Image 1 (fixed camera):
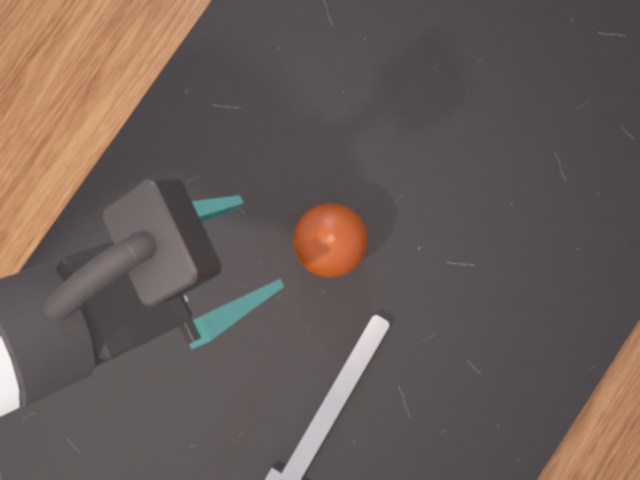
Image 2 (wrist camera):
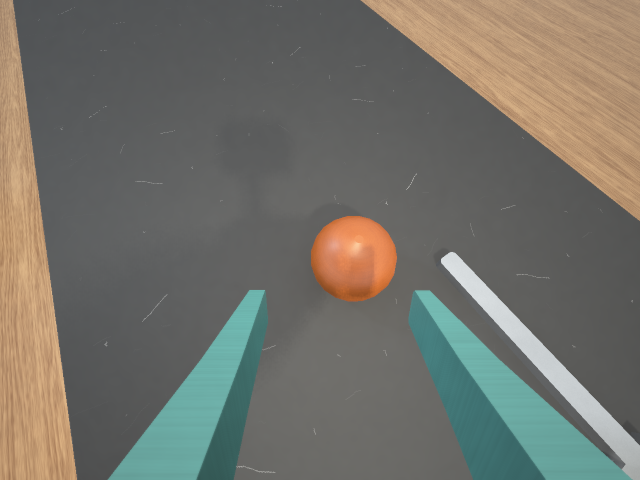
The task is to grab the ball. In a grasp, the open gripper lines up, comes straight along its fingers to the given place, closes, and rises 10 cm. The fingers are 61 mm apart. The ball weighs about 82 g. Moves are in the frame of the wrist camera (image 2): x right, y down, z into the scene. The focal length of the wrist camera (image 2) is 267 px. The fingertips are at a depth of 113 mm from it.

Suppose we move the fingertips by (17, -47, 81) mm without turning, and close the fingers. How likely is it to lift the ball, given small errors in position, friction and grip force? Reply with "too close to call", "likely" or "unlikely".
unlikely
